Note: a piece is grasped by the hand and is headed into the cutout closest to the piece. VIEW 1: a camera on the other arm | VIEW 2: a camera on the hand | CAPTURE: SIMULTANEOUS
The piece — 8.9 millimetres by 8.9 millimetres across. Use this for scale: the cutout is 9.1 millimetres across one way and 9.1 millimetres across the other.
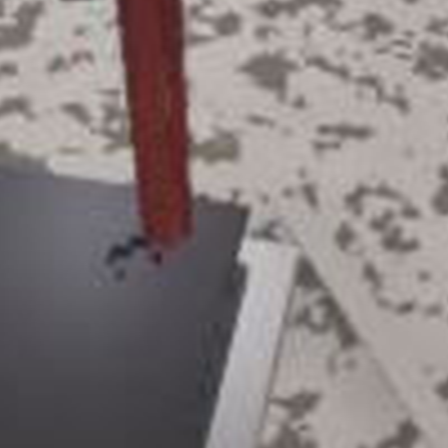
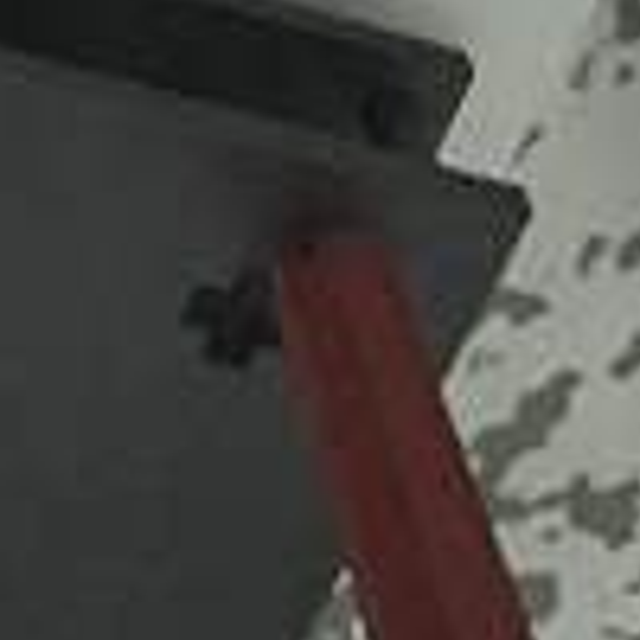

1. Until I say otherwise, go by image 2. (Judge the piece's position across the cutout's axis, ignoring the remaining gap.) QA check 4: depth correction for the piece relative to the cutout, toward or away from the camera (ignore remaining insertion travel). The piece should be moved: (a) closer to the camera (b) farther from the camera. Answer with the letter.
b

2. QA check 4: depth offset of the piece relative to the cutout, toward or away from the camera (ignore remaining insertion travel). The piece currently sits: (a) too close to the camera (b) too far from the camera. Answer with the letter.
a

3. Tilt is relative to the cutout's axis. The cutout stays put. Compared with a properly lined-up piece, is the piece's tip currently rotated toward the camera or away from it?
The tip is rotated 2° away from the camera.

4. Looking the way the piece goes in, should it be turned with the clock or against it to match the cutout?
With it

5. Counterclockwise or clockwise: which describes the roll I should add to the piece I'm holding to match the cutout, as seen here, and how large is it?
Clockwise, 11°.

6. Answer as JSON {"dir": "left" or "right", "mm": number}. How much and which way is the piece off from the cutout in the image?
{"dir": "right", "mm": 7.1}

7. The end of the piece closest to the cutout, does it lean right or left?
It leans left.
